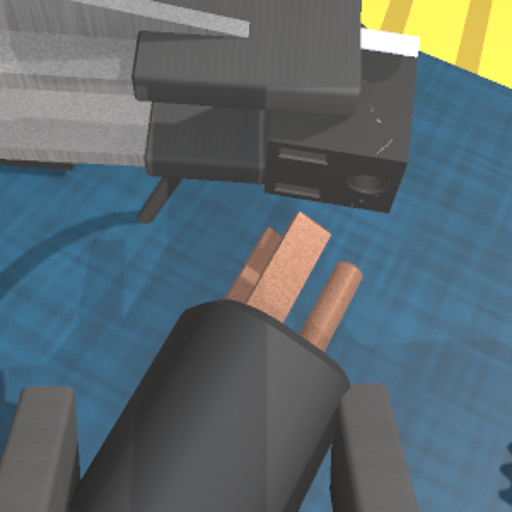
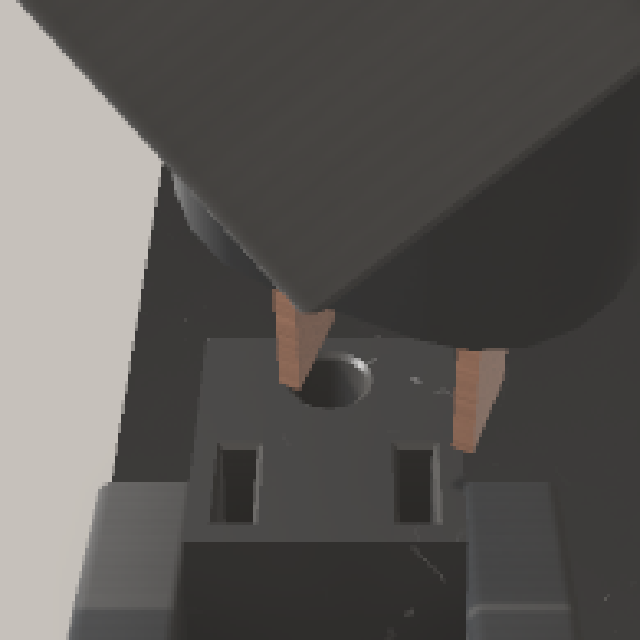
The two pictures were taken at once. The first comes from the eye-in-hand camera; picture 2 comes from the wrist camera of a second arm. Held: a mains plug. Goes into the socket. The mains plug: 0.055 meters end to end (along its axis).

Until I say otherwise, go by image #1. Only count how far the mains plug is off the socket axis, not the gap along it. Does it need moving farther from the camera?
No.

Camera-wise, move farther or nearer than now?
Nearer

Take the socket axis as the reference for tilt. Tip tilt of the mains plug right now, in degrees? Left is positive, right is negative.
-19°

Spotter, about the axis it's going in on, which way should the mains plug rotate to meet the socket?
Counterclockwise
